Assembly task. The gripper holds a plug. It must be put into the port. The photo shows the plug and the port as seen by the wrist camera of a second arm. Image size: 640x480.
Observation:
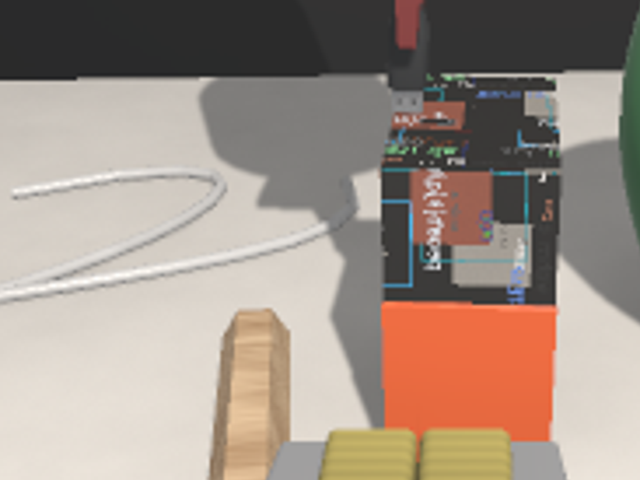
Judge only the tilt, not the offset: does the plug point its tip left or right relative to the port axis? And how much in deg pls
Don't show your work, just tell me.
2° left
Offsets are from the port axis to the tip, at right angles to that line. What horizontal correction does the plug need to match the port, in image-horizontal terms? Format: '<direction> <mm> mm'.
right 8.1 mm
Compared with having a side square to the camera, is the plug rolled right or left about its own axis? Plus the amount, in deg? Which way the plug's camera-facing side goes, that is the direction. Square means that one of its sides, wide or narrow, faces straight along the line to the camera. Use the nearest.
Unclear from this view: somewhere between 50° left and 2° right. A closer look or another angle would help.
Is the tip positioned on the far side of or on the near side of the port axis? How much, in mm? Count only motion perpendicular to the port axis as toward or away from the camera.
Hard to tell from this view: somewhere between 2.0 mm to the far side and 12.0 mm to the far side. I'd look again from closer, or from another side.
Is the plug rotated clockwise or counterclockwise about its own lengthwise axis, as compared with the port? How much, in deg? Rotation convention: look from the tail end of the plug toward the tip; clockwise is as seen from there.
Hard to tell from this view: probably between 35° clockwise and 17° counterclockwise. I'd look again from closer, or from another side.
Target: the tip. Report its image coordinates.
(406, 111)
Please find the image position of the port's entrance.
(437, 122)
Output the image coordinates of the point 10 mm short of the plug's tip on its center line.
(407, 75)
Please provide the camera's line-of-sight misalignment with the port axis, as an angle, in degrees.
68
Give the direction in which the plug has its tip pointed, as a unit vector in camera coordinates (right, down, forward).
[-0.05, 0.87, 0.49]
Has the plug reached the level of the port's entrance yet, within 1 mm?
Yes
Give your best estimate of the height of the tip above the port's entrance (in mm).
0.3
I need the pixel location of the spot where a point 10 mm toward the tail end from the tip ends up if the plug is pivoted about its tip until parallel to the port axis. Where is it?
(406, 75)
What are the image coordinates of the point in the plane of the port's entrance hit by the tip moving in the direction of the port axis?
(406, 112)
